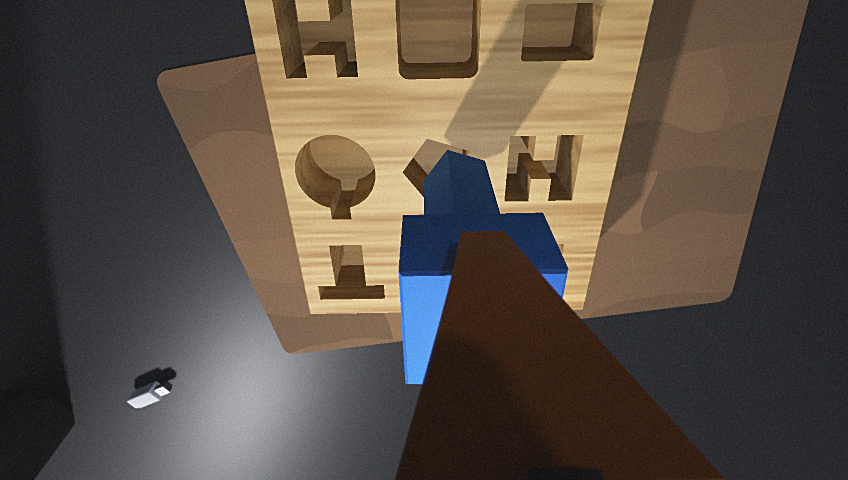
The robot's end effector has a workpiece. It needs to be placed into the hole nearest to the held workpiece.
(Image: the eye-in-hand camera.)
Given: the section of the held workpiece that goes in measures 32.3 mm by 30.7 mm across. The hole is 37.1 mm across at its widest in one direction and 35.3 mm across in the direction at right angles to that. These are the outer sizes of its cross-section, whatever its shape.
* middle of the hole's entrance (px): (438, 171)
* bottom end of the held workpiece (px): (457, 179)
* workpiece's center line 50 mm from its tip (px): (464, 230)
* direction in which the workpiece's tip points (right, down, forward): [0.00, -0.55, 0.84]
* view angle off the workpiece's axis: 26°
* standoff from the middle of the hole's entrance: 12.1 mm
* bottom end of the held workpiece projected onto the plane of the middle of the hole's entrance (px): (455, 169)
